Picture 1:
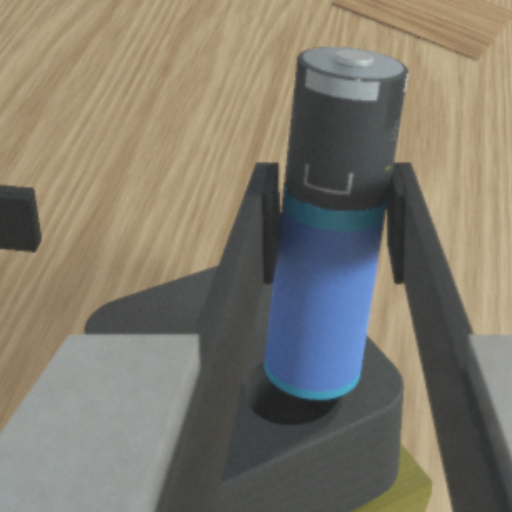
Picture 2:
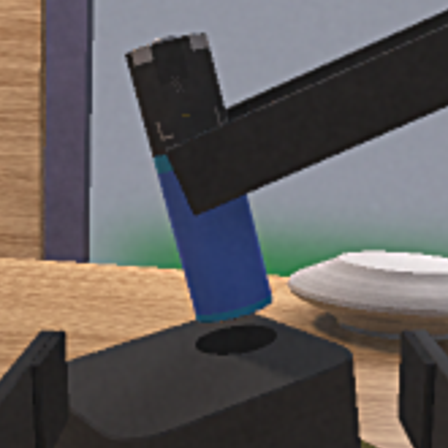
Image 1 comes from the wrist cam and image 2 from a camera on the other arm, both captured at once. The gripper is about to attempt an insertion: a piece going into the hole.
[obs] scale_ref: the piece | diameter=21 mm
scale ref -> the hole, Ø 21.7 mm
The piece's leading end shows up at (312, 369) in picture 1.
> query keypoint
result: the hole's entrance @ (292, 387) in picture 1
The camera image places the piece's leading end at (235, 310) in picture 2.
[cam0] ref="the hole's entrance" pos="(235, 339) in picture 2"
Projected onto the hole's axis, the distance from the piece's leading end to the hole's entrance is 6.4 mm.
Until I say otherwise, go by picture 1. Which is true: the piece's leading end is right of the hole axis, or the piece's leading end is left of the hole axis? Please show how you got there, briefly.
Tip at (312, 369), hole at (292, 387)
Gap along the axis ≈ 6.4 mm
Pushed straight in, it lands at (312, 390)
Its miss has a component of 19.7 px right
Scale that way ≈ 4.49 px/mm
Offset = 19.7 / 4.49 = 4.4 mm
=> Right

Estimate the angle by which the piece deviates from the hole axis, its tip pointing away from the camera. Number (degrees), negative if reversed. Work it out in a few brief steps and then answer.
If it were straight, the piece would be seen about 46° from end-on
It's seen about 53° from end-on
Its tail end leans 53 - 46 = 7° away from the camera, so its tip points toward the camera
=> -7

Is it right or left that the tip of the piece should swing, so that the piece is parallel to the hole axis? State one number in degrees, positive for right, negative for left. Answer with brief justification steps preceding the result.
Tip at (312, 369)
50 mm back along its center line: (340, 159)
If it were straight, that would be at (309, 172)
The difference has a component of 31.5 px right
At about 5.19 px/mm, that's 31.5 / 5.19 = 6.1 mm
Its tail end leans asin(6.1 / 50) = 7° that way, so its tip points left
=> 7
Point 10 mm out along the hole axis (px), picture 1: (291, 354)
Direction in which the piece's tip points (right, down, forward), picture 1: [-0.12, 0.92, 0.38]
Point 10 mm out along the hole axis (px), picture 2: (231, 303)
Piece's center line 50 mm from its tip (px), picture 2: (186, 123)
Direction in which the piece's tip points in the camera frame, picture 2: [0.25, 0.95, 0.21]
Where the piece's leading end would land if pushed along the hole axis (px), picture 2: (238, 333)

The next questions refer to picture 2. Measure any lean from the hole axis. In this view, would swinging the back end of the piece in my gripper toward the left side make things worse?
Yes

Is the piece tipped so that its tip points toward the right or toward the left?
Its tip points toward the right.

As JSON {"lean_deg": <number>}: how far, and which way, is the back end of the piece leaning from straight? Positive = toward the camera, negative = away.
{"lean_deg": -7}

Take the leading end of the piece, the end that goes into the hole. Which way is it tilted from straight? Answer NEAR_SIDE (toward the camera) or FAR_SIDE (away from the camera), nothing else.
NEAR_SIDE
